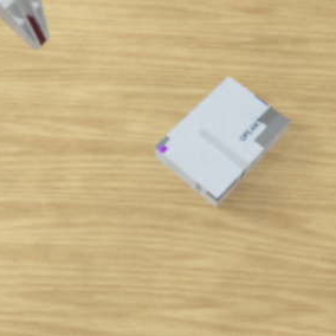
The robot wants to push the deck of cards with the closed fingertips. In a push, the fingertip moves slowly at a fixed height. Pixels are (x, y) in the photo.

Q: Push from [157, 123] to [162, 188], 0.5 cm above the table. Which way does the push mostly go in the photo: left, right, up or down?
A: down

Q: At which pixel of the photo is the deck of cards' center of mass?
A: [222, 138]

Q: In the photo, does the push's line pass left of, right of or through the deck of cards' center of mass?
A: Left of it

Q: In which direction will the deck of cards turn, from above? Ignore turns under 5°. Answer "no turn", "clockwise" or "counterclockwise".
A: counterclockwise
